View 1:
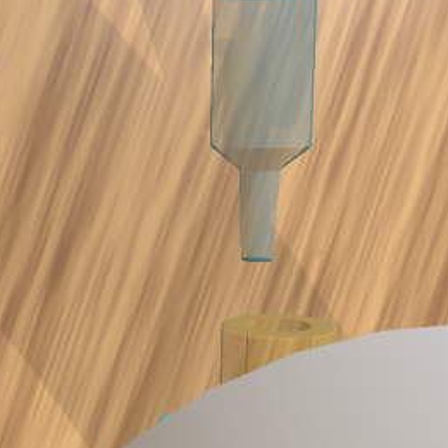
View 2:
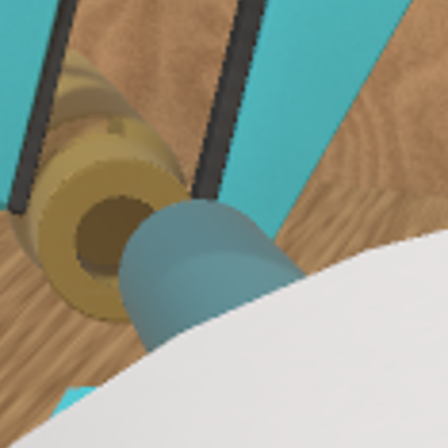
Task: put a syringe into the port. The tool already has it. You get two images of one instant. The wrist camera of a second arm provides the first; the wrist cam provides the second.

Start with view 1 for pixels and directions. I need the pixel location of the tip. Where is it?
[257, 259]
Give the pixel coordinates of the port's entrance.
[279, 324]
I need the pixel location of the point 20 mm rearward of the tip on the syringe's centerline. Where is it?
[261, 106]
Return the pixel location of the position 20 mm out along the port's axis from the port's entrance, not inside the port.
[283, 176]
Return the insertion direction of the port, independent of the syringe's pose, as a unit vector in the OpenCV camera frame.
[0.00, 0.99, 0.16]
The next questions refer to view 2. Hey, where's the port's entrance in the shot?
[121, 242]
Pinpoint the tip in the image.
[176, 247]
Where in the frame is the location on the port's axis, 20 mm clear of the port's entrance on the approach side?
[144, 282]
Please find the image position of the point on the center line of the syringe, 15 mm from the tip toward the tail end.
[198, 278]
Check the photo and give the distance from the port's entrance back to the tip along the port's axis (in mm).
9
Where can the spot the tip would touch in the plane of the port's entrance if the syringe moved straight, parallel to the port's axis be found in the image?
[164, 230]
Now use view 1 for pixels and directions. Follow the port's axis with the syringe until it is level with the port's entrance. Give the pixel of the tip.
[255, 328]
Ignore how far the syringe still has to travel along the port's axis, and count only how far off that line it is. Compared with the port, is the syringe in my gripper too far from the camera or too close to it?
It's too close to the camera.
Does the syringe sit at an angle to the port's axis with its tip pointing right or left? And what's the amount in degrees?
0°
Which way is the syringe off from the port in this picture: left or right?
left
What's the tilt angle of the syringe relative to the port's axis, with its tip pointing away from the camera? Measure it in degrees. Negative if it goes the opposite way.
0
